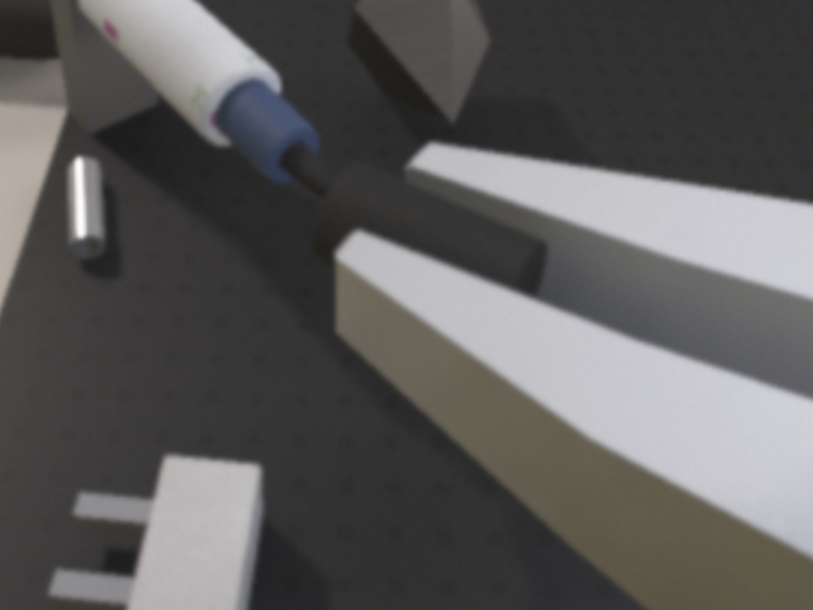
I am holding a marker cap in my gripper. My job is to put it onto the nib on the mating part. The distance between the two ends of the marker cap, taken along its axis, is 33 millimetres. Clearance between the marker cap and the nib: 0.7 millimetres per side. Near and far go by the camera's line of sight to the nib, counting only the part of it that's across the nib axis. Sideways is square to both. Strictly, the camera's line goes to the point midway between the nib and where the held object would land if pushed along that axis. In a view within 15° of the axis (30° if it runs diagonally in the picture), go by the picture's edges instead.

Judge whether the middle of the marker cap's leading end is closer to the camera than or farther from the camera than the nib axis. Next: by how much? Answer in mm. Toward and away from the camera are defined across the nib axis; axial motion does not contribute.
Closer, 0.8 mm

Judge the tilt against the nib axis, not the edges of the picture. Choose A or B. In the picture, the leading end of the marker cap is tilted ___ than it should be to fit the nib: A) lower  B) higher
A

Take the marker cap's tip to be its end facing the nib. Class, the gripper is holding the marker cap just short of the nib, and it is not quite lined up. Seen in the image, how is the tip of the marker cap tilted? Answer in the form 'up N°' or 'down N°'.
down 18°

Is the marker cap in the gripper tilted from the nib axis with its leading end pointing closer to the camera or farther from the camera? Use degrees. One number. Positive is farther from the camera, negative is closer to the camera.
-9

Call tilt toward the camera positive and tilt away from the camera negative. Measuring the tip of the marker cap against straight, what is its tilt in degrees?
+9°

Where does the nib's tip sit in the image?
[330, 190]

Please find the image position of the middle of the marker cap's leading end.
[339, 210]

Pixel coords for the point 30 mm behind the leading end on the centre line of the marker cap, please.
[506, 286]

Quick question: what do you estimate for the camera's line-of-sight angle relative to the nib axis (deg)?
57°

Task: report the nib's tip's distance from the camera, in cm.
18.6 cm

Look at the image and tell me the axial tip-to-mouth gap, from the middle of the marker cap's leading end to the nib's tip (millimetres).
4.4 mm

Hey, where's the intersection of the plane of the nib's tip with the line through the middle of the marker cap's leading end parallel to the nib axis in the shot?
[323, 194]
